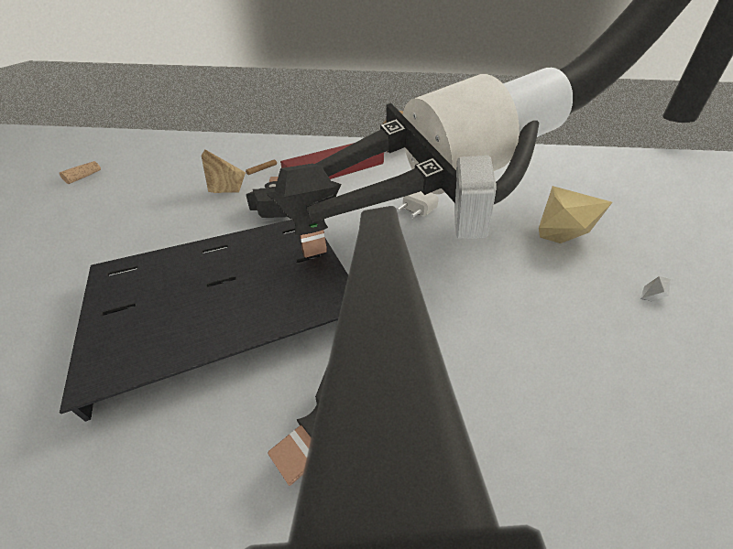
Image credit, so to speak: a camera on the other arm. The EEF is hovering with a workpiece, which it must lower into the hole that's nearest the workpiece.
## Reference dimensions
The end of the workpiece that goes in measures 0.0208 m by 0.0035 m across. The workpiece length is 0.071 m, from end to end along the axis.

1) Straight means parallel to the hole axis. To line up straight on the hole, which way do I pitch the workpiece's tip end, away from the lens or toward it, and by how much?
Away from the lens, 17.3°
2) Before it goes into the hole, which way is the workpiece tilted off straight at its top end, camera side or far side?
Far side
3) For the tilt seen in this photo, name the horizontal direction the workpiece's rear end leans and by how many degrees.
Left, 2.8°
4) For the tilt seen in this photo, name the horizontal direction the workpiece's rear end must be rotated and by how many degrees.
Right, 2.8°
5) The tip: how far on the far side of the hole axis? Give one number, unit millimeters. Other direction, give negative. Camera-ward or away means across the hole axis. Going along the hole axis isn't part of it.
1.9
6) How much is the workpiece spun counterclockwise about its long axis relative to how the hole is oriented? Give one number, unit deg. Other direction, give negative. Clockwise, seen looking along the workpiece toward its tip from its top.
3.2
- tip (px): (315, 254)
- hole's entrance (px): (308, 258)
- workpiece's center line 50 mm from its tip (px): (305, 195)
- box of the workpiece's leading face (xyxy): [304, 251, 326, 257]
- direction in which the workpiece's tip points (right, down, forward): [0.09, 0.89, 0.44]
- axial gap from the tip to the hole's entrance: 1.7 mm
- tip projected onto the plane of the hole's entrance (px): (315, 255)
